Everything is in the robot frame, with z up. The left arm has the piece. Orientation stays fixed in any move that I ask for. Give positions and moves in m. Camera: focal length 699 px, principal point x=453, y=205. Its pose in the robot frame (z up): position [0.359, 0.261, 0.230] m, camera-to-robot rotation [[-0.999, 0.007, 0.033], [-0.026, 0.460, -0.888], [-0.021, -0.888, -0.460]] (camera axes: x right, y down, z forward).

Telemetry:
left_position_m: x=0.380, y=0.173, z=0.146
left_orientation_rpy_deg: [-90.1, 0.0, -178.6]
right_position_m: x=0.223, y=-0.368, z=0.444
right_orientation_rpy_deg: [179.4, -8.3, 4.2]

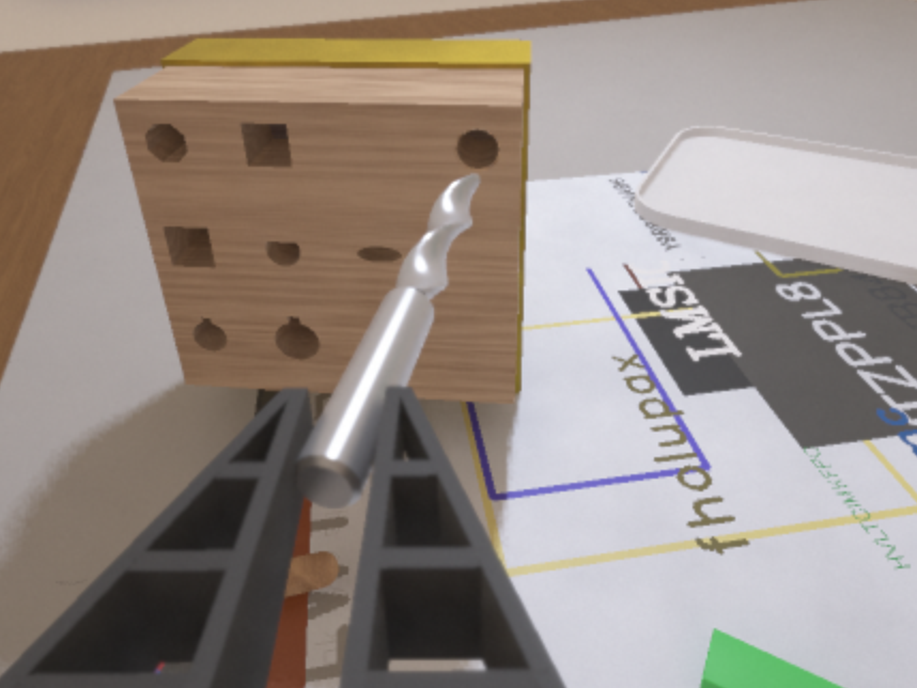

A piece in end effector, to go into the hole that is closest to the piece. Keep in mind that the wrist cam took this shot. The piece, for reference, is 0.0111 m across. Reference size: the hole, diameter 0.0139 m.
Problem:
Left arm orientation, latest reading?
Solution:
[-90.1, 0.0, -178.6]
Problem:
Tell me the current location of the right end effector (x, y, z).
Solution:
x=0.223, y=-0.368, z=0.444
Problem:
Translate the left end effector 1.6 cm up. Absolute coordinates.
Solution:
x=0.380, y=0.173, z=0.162
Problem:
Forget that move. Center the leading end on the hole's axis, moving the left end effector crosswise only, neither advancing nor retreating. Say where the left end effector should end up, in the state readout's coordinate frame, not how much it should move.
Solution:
x=0.380, y=0.173, z=0.141
